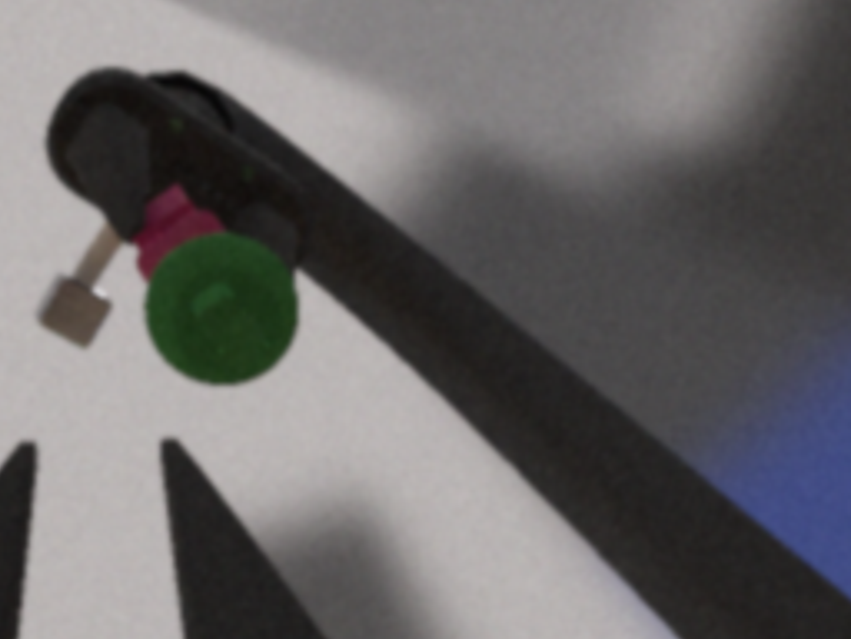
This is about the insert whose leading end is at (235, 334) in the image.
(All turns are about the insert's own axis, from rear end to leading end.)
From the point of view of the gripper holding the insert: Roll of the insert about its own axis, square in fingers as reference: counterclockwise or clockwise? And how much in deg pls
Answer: 22° counterclockwise
